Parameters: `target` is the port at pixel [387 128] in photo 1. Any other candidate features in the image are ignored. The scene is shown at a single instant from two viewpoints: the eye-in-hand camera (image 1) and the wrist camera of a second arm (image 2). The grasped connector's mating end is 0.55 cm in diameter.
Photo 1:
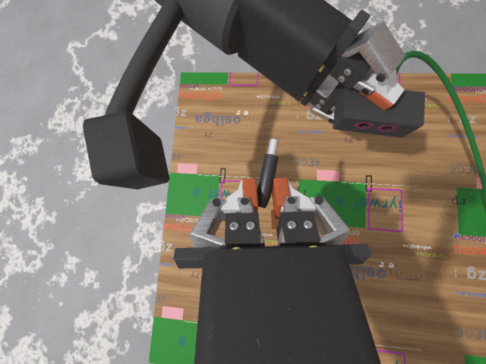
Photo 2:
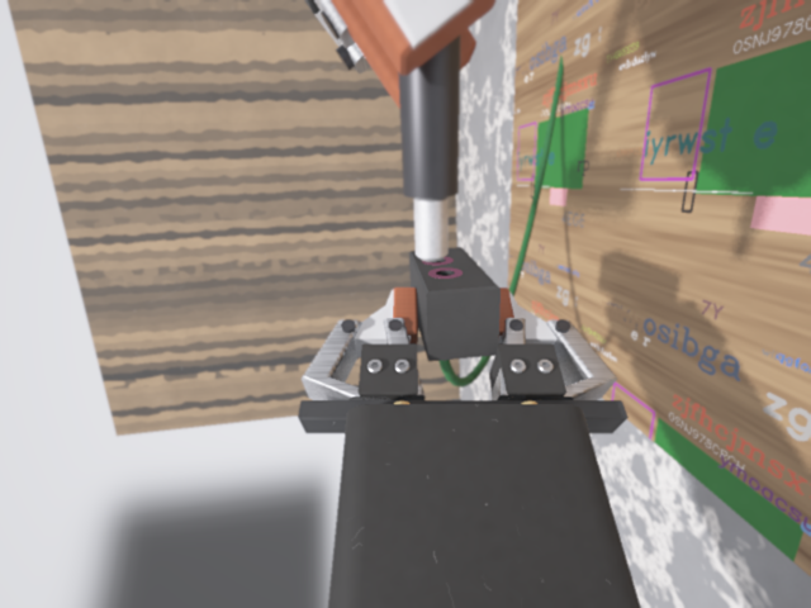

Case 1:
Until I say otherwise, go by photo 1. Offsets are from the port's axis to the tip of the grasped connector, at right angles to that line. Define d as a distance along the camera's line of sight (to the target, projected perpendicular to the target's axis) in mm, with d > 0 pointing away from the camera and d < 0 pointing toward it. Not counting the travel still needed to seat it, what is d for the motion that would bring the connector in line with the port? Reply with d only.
30.9
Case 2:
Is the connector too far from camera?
No
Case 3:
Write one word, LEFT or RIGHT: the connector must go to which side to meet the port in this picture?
RIGHT
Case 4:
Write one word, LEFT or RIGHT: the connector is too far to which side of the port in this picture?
LEFT
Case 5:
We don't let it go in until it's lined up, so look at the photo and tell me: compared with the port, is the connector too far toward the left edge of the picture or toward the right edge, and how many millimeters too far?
Toward the left edge, 66.5 mm
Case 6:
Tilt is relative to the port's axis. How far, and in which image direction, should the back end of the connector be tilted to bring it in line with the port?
3° to the right
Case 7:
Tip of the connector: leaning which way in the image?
Right
